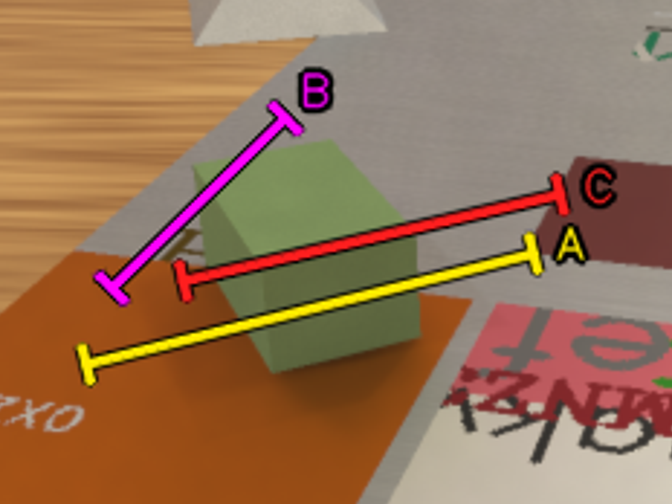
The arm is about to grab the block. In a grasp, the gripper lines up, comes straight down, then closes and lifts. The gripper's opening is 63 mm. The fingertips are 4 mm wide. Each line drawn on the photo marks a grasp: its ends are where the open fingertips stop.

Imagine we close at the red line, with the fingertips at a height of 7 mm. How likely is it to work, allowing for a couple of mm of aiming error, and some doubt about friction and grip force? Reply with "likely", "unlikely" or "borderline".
likely
